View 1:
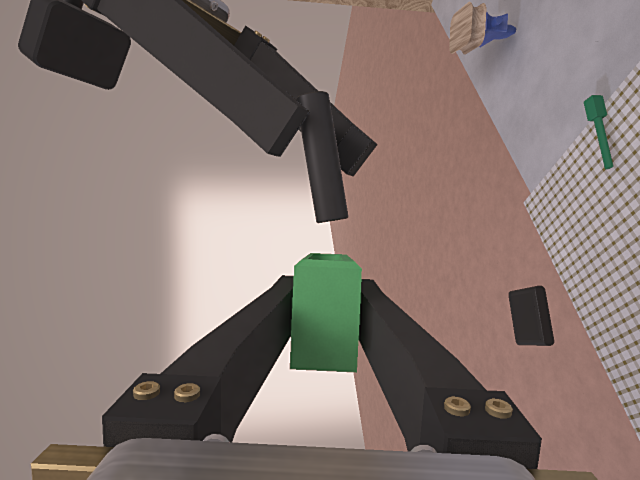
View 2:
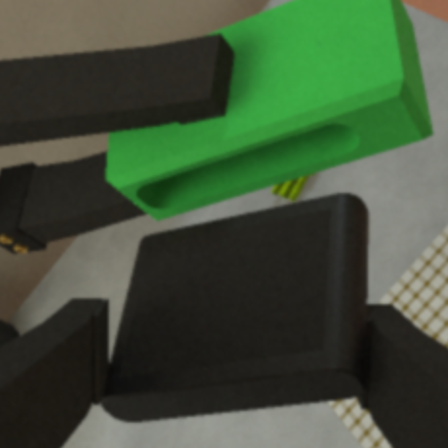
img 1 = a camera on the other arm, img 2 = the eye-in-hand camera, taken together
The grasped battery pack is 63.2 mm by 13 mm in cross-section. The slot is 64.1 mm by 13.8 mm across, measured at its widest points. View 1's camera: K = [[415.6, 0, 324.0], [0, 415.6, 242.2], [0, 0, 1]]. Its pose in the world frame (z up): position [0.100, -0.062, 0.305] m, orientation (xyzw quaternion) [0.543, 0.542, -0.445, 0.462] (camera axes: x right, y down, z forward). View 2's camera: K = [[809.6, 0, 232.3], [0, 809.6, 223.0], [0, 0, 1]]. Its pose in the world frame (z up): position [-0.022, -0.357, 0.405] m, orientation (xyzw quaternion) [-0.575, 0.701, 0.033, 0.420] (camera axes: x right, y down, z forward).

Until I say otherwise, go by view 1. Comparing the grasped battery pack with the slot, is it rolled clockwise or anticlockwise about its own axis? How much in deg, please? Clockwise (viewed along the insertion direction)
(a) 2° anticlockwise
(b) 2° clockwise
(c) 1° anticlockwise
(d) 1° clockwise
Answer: b
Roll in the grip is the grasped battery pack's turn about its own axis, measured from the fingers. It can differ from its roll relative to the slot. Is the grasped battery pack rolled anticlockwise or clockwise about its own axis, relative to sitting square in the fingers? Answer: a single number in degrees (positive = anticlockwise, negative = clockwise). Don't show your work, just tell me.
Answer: 26
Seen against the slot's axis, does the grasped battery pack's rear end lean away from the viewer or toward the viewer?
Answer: Toward
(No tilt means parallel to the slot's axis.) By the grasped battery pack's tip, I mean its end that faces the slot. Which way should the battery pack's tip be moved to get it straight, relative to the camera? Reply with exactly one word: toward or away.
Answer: toward
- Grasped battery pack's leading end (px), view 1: [333, 220]
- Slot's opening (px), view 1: [326, 256]
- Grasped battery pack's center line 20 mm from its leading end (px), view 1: [326, 176]
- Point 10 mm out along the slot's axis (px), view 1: [327, 234]
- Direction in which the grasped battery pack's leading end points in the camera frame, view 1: [0.16, 0.98, 0.06]
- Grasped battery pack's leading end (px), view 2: [248, 228]
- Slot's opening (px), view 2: [242, 169]
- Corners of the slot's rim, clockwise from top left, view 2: [128, 190], [345, 118], [365, 147], [155, 212]
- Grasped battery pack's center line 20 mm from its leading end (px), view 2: [240, 291]
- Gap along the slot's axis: 16.9 mm
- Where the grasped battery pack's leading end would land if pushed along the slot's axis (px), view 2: [246, 174]
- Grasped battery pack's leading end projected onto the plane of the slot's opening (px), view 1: [332, 257]
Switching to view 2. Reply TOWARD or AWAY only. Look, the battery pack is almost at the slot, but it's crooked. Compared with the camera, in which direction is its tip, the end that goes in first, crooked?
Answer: AWAY
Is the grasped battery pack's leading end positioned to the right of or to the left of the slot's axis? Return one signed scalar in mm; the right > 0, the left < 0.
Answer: 1.0
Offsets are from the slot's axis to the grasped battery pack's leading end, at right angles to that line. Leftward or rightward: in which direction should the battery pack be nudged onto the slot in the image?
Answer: Leftward
